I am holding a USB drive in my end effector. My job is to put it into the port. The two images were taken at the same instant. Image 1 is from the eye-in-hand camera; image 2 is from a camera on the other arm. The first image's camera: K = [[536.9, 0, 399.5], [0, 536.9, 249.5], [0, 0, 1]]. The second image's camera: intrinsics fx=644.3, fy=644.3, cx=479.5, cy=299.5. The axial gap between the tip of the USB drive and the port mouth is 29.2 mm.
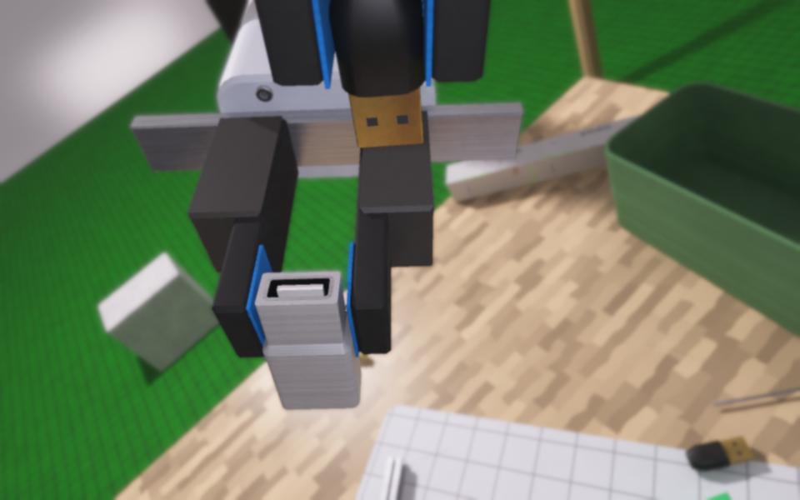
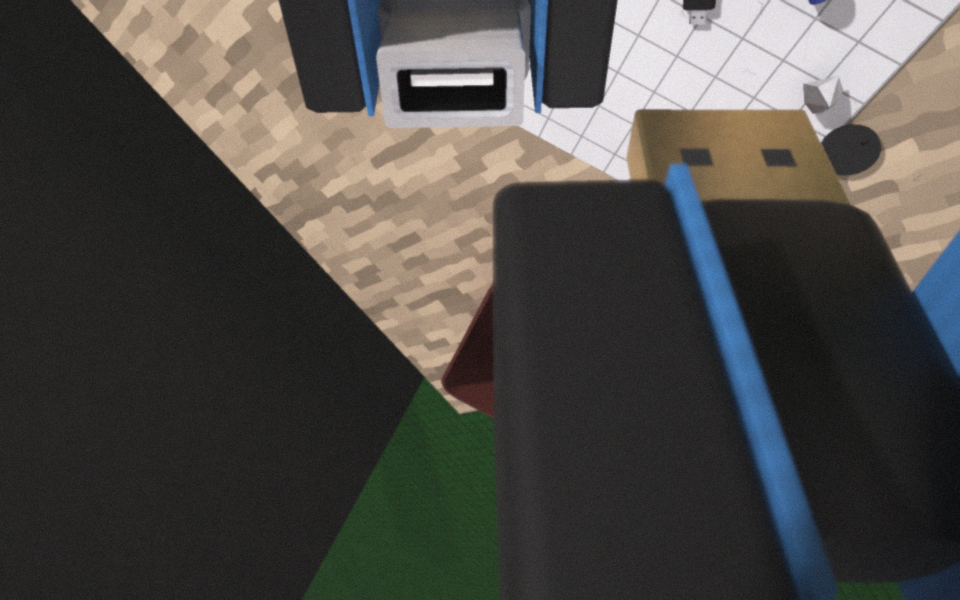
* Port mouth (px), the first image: [298, 287]
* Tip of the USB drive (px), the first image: [390, 138]
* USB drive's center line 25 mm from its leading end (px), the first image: [374, 4]
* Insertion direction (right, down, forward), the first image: [0.04, 0.74, 0.67]
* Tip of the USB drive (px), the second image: [712, 133]
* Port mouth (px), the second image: [452, 90]
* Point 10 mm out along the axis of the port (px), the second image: [449, 130]
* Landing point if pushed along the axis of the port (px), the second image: [639, 3]
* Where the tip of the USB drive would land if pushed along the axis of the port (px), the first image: [396, 254]

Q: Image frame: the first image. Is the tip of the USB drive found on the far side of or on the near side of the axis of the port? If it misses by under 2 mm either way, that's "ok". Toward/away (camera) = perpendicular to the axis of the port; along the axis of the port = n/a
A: Far side

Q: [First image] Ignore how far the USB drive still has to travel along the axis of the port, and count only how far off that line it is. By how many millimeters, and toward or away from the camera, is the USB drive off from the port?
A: 5.8 mm away from the camera.

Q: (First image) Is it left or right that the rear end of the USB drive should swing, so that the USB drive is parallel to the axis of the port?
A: Right

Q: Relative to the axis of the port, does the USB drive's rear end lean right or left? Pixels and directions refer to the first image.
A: Left

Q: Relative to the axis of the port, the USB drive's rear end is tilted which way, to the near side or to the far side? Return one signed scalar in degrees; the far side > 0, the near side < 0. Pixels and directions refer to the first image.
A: -7.6

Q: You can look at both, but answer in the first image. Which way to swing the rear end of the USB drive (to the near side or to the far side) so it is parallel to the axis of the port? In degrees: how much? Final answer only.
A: Far side, 7.6 degrees

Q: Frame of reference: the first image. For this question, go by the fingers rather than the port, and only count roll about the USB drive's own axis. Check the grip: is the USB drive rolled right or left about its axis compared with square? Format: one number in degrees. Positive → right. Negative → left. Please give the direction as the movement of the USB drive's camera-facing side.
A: 0.3

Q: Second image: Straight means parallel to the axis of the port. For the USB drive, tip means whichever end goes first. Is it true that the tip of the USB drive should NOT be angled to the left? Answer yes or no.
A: no

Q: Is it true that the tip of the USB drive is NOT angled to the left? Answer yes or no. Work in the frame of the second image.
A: yes
